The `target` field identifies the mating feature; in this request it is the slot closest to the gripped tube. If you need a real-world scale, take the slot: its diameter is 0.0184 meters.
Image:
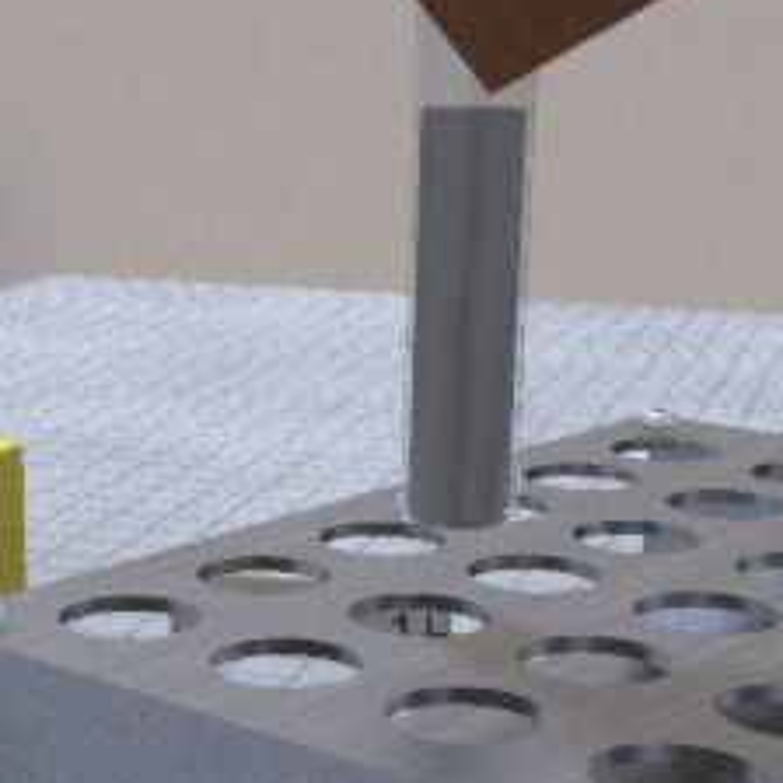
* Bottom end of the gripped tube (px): (457,517)
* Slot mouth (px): (418,614)
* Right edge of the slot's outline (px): (491,617)
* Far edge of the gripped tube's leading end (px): (457,505)
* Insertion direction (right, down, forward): [0.00, 0.96, 0.27]
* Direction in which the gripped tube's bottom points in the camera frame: [0.00, 0.97, 0.25]

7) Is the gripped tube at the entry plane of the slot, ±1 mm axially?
No
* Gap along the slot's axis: 0.0133 m
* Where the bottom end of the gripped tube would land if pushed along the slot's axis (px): (453,618)
